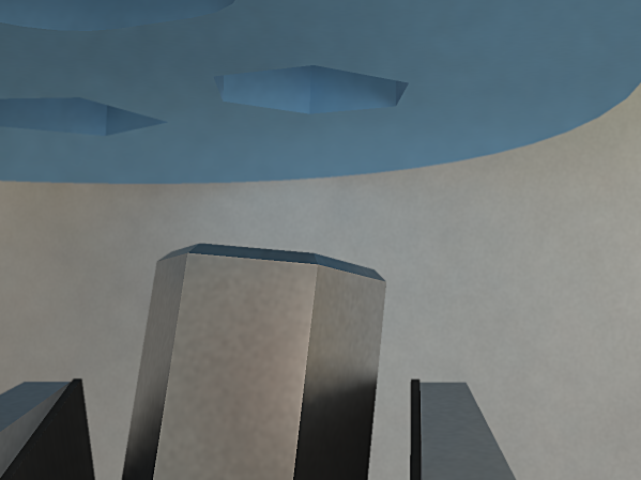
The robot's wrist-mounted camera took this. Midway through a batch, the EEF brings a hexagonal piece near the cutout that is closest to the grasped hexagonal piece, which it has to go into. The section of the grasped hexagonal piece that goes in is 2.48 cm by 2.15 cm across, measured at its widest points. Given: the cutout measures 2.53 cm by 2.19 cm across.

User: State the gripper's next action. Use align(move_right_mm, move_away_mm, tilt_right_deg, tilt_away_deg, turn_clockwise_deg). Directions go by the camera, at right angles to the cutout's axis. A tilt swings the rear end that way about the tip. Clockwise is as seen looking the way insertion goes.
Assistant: align(4.0, 6.9, 6, 5, -22)

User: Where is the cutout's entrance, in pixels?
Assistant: [311, 92]

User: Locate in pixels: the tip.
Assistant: [272, 260]

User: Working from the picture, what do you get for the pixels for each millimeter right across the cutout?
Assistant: 8.4

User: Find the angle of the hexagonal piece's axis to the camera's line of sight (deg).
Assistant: 84°

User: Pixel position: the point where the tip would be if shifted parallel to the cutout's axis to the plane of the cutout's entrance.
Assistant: [277, 77]

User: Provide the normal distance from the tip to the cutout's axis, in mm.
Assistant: 8.0 mm
